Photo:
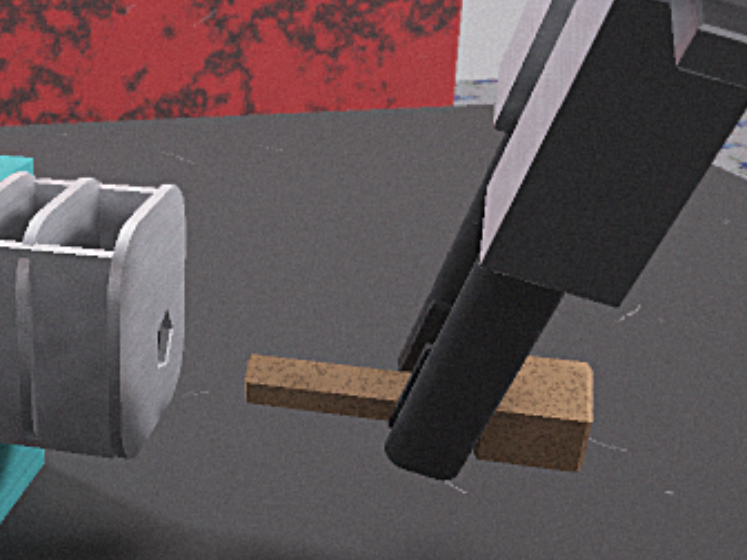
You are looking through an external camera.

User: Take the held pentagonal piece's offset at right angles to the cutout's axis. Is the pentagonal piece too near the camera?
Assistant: No
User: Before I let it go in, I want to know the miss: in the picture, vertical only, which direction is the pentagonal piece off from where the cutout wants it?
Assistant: Down
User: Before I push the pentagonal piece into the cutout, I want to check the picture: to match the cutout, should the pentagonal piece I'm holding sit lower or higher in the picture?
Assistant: higher
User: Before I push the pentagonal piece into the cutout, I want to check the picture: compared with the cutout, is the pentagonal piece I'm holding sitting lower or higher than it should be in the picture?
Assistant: lower
